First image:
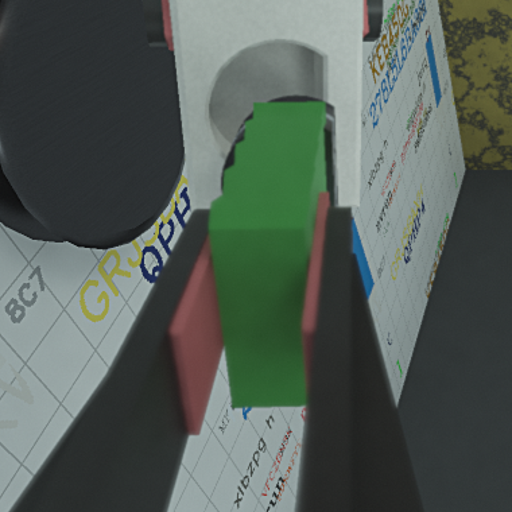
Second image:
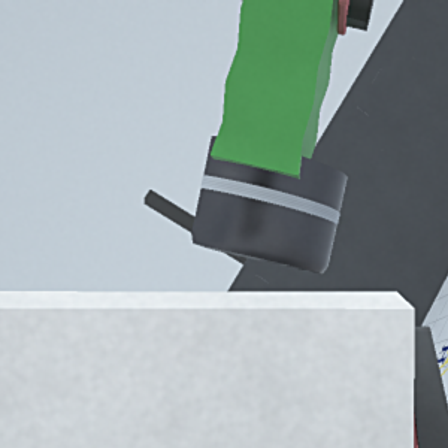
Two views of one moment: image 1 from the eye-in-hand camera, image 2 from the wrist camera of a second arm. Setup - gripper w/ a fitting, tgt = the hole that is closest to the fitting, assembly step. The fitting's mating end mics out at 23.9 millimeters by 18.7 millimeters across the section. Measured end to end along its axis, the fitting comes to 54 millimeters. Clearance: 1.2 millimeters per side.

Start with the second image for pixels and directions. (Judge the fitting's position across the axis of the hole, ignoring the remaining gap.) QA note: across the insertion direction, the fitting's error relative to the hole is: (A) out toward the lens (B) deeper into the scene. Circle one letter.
B

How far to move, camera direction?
6.6 mm toward the camera.

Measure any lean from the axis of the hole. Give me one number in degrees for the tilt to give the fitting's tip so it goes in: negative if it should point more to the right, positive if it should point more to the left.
-12°

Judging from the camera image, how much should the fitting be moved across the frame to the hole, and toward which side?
1.6 mm toward the right
